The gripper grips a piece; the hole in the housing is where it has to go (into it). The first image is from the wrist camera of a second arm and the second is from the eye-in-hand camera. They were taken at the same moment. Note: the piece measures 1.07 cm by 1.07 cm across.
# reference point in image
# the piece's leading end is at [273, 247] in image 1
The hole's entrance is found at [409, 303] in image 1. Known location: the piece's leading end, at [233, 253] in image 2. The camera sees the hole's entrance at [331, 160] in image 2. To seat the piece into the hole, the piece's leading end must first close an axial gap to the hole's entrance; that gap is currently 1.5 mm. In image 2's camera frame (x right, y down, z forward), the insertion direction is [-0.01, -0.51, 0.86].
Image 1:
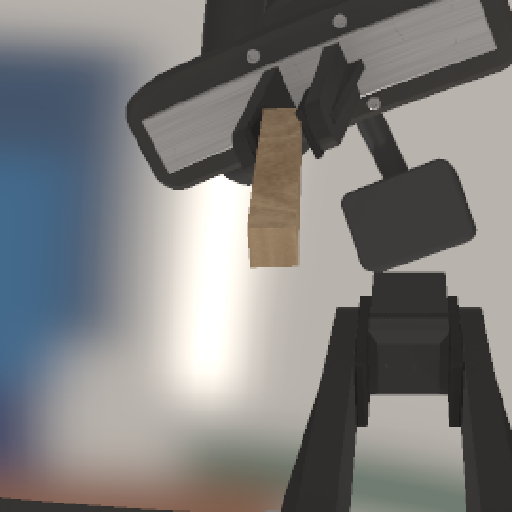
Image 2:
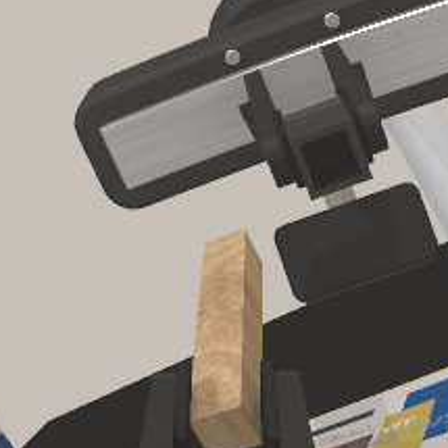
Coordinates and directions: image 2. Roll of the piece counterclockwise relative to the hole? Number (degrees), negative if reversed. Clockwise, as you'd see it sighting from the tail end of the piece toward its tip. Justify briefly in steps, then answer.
Across its tip, its midline runs from [213, 260] to [253, 245]
Matched to the hole, that would run from [212, 259] to [254, 246]
So it's rolled about 2° counterclockwise
Answer: +2
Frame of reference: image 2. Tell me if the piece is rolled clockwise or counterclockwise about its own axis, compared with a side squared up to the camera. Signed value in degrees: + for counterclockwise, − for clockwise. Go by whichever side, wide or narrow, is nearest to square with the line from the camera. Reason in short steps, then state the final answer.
Across its tip, its midline runs from [213, 260] to [253, 245]
Square to the camera, that would run from [211, 252] to [255, 254]
So it's rolled about 26° counterclockwise
Answer: +26
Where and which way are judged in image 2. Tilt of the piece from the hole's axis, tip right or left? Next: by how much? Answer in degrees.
right, 4 degrees
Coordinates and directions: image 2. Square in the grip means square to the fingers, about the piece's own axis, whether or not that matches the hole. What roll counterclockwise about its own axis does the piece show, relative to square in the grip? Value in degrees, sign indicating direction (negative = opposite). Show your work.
Across its tip, its midline runs from [213, 260] to [253, 245]
Square in the fingers, that would run from [211, 253] to [255, 253]
So it's rolled about 23° counterclockwise
Answer: +23
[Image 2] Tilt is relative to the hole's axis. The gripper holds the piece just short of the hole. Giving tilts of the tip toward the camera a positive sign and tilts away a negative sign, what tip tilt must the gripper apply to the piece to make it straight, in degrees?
-9°
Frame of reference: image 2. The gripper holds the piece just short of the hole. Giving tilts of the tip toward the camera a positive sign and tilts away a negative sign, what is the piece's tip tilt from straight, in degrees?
+9°
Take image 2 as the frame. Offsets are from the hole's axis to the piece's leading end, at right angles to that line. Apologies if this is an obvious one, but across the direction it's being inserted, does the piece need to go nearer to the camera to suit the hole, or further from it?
nearer
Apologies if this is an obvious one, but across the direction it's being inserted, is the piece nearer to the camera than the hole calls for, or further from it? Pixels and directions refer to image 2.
further
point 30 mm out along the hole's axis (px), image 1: [409, 243]
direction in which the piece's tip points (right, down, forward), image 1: [0.10, 0.63, -0.77]
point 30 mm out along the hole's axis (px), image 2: [349, 204]
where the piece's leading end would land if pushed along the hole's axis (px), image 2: [233, 250]
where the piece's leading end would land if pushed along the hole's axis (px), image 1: [272, 250]
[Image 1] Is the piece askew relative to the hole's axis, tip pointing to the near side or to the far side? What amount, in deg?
far side, 7 degrees
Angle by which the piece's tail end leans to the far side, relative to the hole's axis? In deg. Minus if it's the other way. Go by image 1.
-7
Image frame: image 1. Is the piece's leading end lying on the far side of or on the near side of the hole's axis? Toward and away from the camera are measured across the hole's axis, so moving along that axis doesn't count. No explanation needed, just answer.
near side
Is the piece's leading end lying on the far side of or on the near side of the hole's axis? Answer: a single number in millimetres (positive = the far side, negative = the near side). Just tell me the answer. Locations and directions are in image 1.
-7.6
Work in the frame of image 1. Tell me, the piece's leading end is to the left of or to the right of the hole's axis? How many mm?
left, 31.8 mm
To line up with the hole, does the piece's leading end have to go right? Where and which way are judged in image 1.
yes
